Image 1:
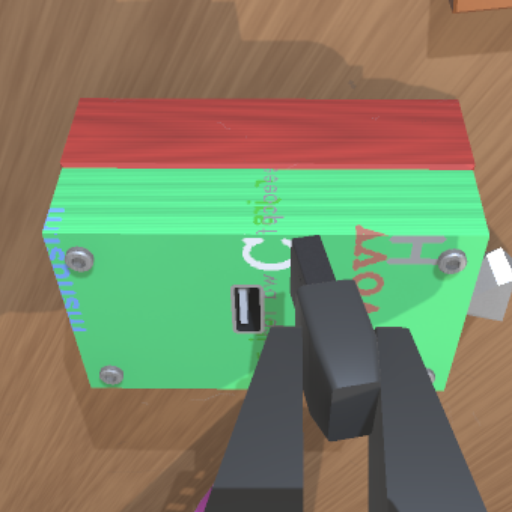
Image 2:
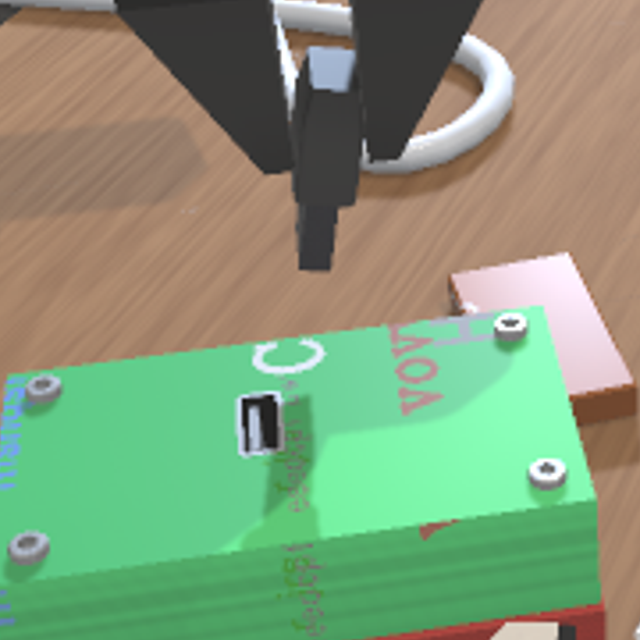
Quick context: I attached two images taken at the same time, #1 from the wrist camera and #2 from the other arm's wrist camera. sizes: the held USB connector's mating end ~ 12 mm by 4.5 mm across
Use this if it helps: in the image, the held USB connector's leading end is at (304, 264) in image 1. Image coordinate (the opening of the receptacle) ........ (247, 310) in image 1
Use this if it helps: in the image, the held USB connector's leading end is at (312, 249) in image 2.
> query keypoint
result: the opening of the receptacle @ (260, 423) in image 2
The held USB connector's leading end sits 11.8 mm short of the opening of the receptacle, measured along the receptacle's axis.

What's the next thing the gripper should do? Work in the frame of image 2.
Swing the held USB connector's back end 12.2° left, pivoting on its tip. Move the held USB connector 0.011 m left and 0.023 m to the near side. Then guide it straight in.
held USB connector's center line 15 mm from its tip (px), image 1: (327, 334)
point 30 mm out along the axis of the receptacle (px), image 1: (242, 441)
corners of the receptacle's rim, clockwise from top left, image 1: (234, 287), (259, 287), (260, 331), (236, 330)
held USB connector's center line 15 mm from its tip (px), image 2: (323, 159)
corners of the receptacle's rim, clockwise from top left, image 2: (241, 398), (275, 393), (279, 448), (243, 453)
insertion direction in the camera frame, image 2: [0.03, 0.82, 0.57]
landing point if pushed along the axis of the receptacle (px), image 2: (322, 316)
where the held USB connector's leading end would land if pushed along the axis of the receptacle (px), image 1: (303, 215)
